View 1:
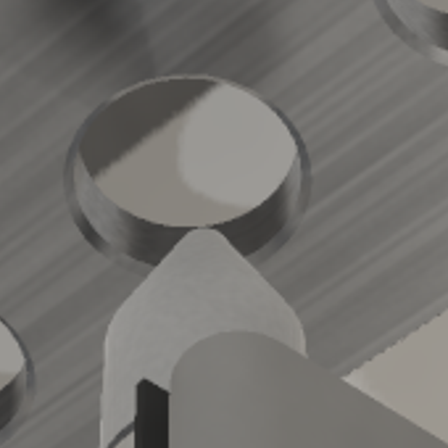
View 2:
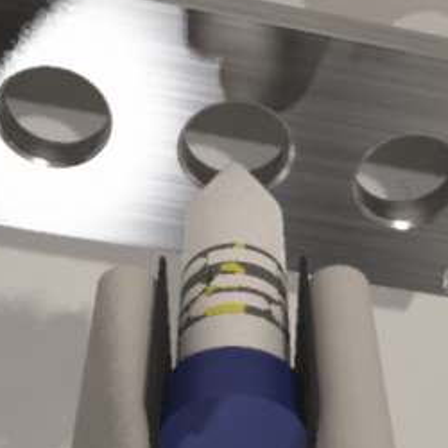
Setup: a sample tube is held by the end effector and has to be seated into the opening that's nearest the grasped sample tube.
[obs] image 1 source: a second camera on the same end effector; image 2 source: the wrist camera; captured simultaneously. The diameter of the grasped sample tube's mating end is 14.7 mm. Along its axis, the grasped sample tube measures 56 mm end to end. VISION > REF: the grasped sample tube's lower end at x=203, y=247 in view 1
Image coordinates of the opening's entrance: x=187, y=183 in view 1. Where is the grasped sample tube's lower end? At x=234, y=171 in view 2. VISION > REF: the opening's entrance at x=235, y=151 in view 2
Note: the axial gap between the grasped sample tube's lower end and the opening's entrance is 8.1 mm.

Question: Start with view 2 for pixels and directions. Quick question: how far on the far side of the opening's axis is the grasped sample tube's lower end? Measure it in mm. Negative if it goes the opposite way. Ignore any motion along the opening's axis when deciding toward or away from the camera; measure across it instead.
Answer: -1
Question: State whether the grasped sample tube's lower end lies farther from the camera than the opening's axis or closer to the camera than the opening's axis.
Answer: closer
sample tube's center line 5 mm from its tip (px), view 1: x=204, y=285
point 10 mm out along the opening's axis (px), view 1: x=187, y=254
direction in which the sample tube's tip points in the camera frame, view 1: [-0.01, -0.64, 0.77]
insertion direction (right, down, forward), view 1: [0.00, -0.64, 0.77]
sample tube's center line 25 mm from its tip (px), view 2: x=233, y=271
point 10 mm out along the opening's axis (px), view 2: x=235, y=185
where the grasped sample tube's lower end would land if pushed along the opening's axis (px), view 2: x=234, y=144
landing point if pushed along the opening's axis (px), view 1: x=203, y=189
